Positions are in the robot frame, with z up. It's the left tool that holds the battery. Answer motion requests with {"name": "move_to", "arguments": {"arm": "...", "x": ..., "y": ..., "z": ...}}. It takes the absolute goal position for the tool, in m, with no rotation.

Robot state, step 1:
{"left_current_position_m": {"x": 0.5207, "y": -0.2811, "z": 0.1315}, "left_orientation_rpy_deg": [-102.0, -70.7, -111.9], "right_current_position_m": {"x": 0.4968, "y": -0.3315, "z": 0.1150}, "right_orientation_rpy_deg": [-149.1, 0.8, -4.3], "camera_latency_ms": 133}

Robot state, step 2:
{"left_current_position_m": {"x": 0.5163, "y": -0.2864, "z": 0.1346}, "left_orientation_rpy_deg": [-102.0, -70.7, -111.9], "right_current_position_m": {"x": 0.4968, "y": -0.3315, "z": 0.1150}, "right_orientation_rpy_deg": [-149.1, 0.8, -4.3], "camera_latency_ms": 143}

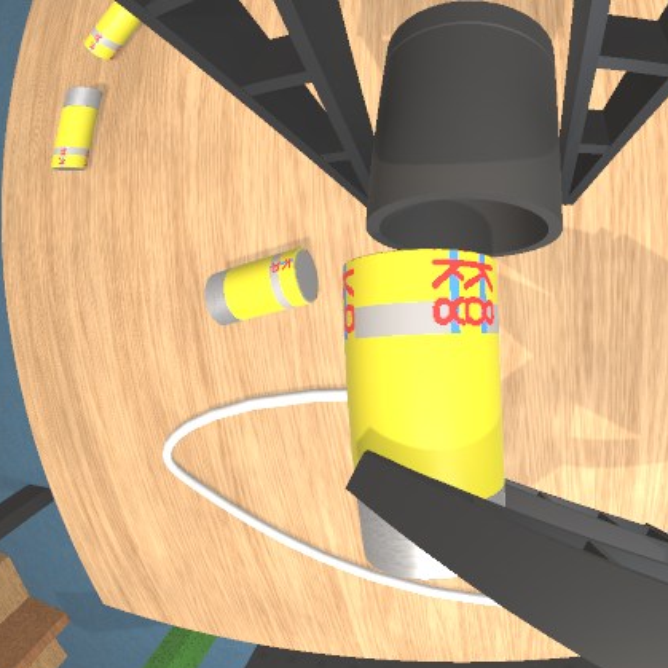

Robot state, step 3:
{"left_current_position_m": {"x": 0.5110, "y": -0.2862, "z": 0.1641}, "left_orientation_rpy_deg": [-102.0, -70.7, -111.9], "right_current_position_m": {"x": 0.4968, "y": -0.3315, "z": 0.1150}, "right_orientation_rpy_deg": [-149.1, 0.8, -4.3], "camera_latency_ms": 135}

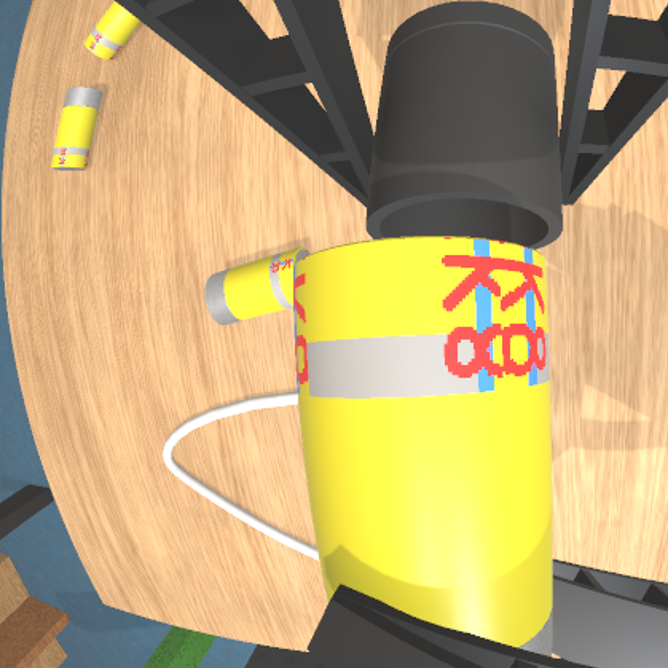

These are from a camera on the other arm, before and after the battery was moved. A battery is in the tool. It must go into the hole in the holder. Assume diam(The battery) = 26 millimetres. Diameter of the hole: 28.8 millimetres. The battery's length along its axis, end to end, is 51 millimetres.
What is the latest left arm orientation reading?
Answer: [-102.0, -70.7, -111.9]

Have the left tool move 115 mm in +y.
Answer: {"name": "move_to", "arguments": {"arm": "left", "x": 0.5110, "y": -0.1712, "z": 0.1641}}
